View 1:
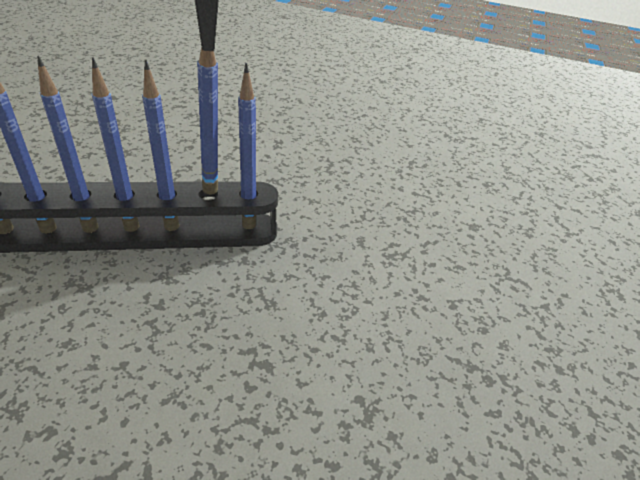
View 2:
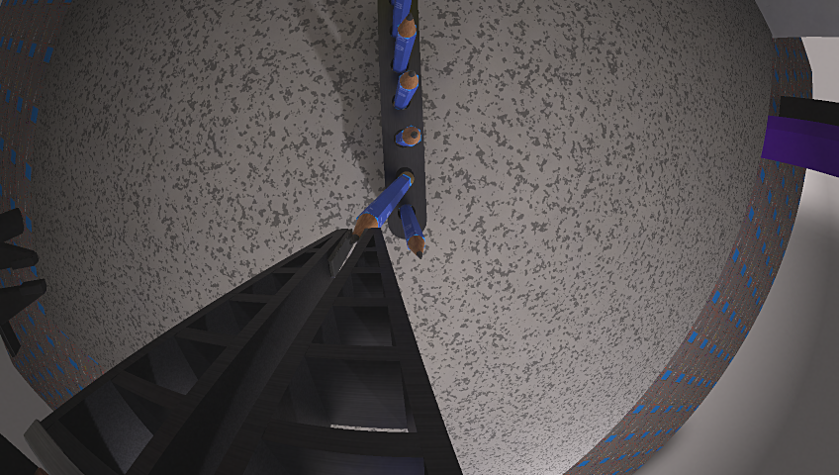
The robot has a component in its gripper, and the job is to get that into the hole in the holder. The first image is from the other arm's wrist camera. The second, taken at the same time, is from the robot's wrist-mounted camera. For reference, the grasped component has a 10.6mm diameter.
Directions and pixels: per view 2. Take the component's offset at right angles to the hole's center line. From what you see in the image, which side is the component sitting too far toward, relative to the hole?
The right
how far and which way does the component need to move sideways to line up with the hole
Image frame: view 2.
1.5 mm left
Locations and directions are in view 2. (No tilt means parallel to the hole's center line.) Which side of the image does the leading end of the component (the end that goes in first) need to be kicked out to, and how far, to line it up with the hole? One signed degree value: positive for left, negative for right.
13.4°
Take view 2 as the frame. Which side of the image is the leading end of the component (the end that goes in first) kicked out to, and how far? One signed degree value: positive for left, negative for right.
-13.4°
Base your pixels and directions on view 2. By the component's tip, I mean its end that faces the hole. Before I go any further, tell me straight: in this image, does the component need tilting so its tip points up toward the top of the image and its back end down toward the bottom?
No
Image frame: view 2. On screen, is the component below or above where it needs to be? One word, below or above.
below
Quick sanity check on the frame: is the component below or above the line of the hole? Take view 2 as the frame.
Below
